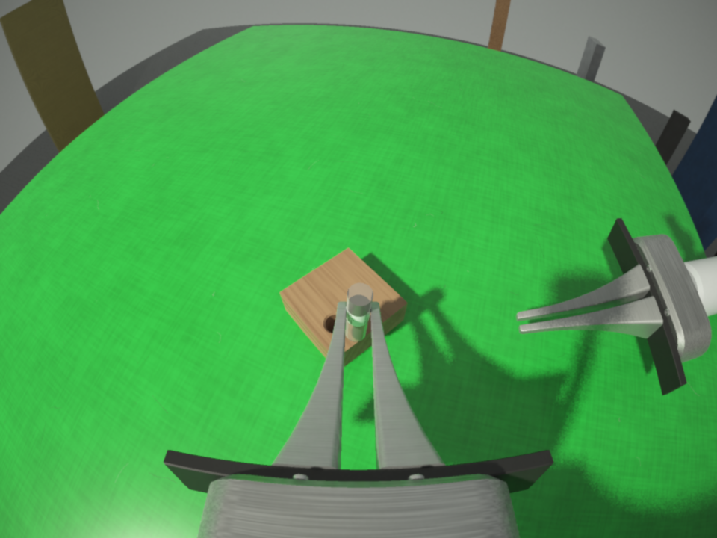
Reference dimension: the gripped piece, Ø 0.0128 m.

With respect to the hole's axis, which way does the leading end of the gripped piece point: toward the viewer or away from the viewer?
Away

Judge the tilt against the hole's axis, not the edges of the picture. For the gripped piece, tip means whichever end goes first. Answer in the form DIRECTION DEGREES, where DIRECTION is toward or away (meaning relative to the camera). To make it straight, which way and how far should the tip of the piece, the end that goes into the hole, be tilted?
toward 3

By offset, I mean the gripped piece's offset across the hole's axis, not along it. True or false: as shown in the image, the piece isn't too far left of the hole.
True

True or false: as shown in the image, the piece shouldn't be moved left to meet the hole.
False

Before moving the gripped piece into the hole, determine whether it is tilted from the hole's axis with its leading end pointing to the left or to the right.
Left

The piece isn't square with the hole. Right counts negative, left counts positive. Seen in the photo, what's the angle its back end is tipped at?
-3°

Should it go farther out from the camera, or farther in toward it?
Farther out from the camera, 9.8 mm.

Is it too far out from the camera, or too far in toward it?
Too far in toward the camera, 9.8 mm.
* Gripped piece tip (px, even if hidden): (355, 332)
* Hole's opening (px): (335, 322)
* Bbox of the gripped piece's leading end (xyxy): [346, 324, 364, 341]
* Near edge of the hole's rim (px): (336, 332)
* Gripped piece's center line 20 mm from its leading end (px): (357, 319)
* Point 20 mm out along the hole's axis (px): (333, 307)
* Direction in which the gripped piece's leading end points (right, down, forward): [-0.06, 0.54, 0.84]
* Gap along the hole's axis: 3.9 mm
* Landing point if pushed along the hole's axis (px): (355, 335)
